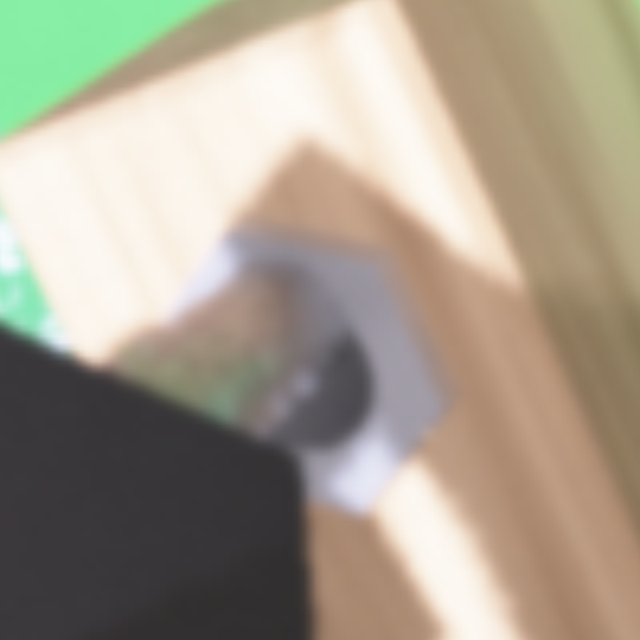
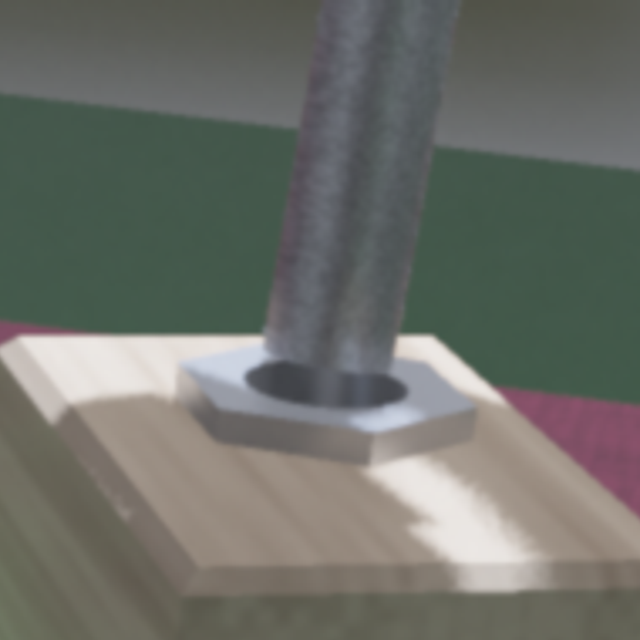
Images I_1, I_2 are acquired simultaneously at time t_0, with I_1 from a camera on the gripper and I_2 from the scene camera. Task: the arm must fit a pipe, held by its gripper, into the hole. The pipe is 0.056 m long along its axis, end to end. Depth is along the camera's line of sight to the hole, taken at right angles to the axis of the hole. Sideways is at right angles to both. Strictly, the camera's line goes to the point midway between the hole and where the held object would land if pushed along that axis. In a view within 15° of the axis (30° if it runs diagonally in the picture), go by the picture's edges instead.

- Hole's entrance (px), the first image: (294, 373)
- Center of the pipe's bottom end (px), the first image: (280, 326)
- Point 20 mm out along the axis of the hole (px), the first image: (150, 514)
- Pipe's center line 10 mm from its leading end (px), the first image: (218, 374)
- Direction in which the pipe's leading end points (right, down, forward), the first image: [0.38, -0.25, 0.89]
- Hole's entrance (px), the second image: (325, 384)
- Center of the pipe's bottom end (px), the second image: (327, 358)
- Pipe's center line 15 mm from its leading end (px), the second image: (365, 143)
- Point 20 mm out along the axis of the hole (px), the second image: (356, 94)
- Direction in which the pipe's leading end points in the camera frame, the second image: [-0.15, 0.94, 0.30]
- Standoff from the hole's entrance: 0.8 mm
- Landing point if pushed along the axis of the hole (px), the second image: (325, 368)
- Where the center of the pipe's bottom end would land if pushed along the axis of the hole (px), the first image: (285, 321)
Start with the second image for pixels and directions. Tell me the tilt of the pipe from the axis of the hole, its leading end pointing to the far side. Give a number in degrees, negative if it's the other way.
-6.6
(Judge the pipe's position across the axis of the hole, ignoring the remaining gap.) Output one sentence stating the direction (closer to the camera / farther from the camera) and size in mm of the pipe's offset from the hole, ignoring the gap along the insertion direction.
The pipe is 3.7 mm farther from the camera.
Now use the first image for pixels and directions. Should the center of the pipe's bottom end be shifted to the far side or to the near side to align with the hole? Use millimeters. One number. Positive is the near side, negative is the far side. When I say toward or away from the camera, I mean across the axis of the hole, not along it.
-2.4
